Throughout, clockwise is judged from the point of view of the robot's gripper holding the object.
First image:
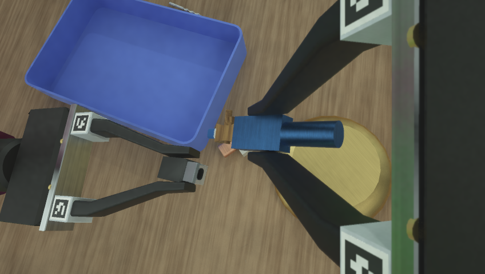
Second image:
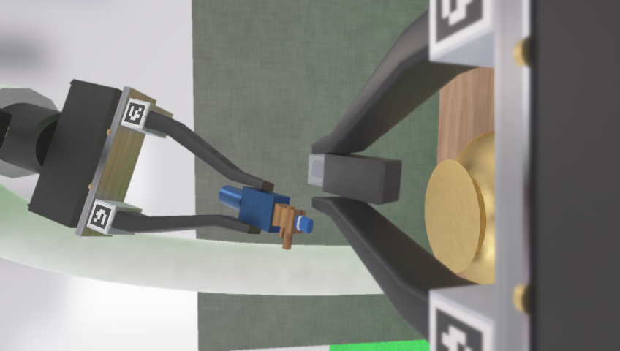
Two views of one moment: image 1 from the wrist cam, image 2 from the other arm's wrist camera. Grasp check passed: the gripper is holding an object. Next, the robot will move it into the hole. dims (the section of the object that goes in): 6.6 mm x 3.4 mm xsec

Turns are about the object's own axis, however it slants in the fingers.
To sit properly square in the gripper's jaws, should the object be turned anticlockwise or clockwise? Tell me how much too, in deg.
10° anticlockwise
